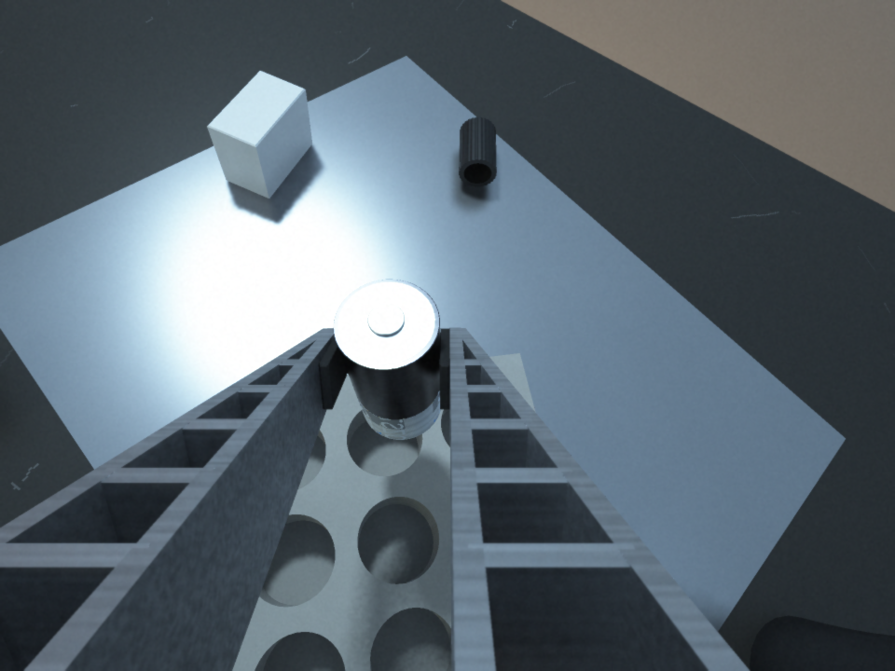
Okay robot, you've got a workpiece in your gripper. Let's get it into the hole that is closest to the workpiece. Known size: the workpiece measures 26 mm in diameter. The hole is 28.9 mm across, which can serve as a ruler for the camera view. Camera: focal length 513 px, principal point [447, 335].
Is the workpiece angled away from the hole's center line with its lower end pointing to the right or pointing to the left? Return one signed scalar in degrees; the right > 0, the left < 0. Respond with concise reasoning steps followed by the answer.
Lower end at [402, 401]
50 mm back along its center line: [386, 321]
If it were straight, that would be at [414, 335]
The difference has a component of 29.3 px to the left
At about 4.16 px/mm, that's 29.3 / 4.16 = 7.0 mm
Its upper end leans asin(7.0 / 50) = 8° that way, so its lower end points to the right
So: 8
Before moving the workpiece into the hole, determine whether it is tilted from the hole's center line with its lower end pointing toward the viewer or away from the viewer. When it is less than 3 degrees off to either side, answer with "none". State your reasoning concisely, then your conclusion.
If it were straight, the workpiece would be seen about 19° from end-on
It's seen about 23° from end-on
Its upper end leans 23 - 19 = 4° away from the viewer, so its lower end points toward the viewer
So: toward
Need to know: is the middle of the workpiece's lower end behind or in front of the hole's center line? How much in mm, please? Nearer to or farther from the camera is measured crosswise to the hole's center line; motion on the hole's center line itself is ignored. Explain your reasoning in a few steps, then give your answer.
Lower end at [402, 401], hole at [385, 437]
Gap along the axis ≈ 34.1 mm
Pushed straight in, it lands at [397, 430]
Its miss has a component of 9.4 px away from the viewer
Scale that way ≈ 2.56 px/mm
Offset = 9.4 / 2.56 = 3.7 mm
So: 3.7 mm behind
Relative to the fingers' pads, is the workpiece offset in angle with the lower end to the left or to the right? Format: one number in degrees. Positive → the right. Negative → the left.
0
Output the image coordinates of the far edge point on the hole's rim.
[390, 402]
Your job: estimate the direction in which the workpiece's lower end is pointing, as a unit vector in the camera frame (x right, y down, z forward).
[0.00, 0.50, 0.86]
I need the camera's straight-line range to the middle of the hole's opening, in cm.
20.2 cm
